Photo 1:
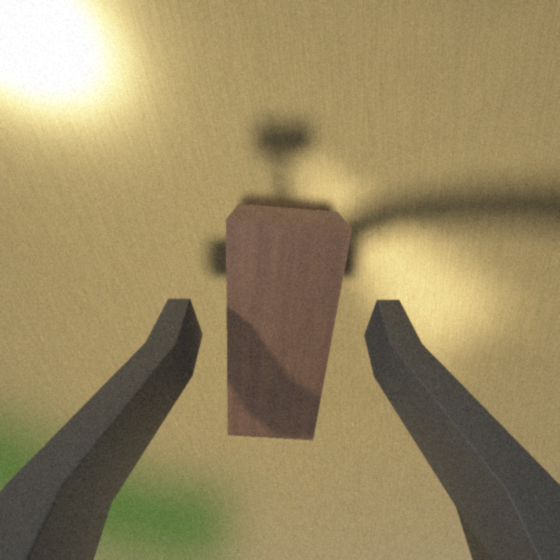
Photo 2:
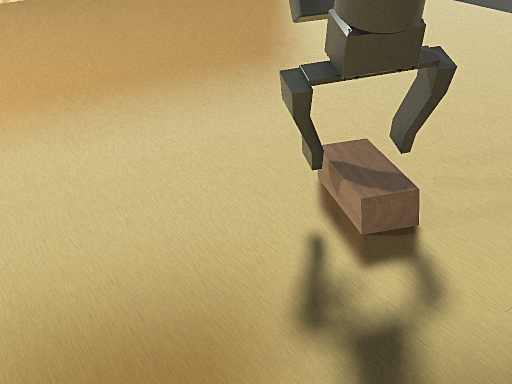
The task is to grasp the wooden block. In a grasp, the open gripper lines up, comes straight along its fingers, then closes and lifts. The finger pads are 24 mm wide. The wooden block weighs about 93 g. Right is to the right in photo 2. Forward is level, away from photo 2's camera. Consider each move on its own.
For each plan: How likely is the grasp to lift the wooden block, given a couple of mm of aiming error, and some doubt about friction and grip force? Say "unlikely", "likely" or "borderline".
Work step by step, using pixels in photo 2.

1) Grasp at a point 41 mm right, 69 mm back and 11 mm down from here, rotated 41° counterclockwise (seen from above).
Open fingertips: (404, 214) and (439, 178)
Their height above the table: 23 mm
Way in: clear.
The fingers overlap it by 6 mm from their tips.
They meet a corner or a slope.
That's too steep for friction to hold.
Answer: unlikely

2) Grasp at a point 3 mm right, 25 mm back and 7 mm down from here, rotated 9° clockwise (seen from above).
Open fingertips: (321, 176) and (405, 165)
Their height above the table: 27 mm
Way in: clear.
The fingers overlap it by 7 mm from their tips.
Width at the pads: 46 mm
Once gripped, the pads press on it about 5° from head-on.
Weight: about 93 g
Center of mass: (364, 182)
The pads can hold that.
Answer: likely

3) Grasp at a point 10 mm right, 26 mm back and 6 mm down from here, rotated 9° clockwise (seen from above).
Open fingertips: (329, 175) and (414, 164)
Their height above the table: 28 mm
Way in: clear.
The fingers overlap it by 6 mm from their tips.
Width at the pads: 46 mm
Once gripped, the pads press on it about 10° from head-on.
Weight: about 93 g
Center of mass: (364, 182)
The pads can hold that.
Answer: likely
